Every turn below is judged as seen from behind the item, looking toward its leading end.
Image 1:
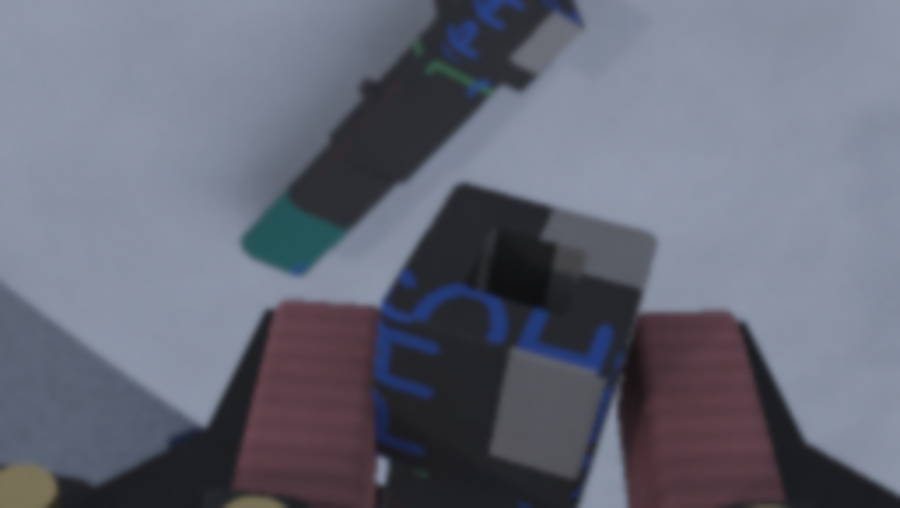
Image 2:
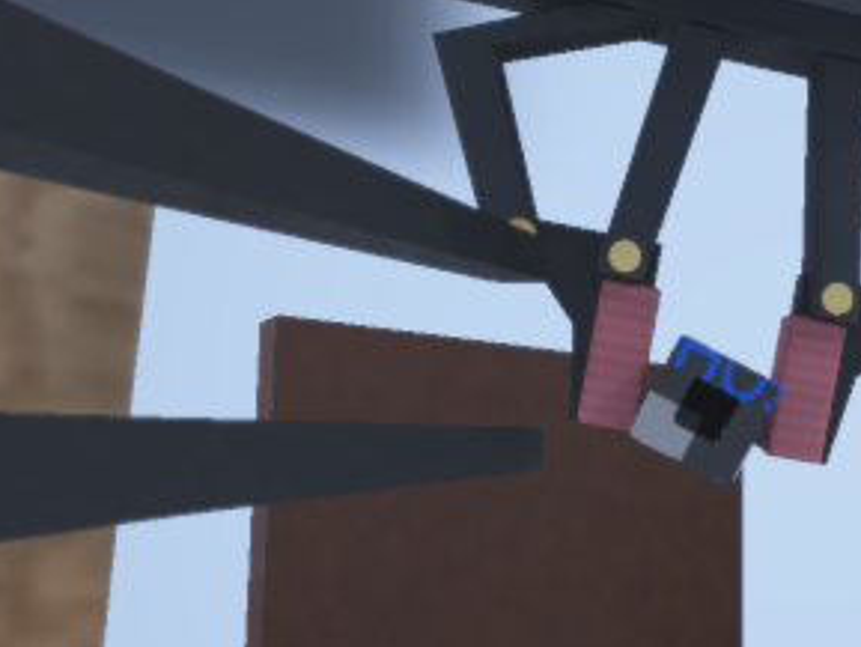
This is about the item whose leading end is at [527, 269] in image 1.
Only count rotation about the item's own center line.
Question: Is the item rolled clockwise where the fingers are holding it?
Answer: No
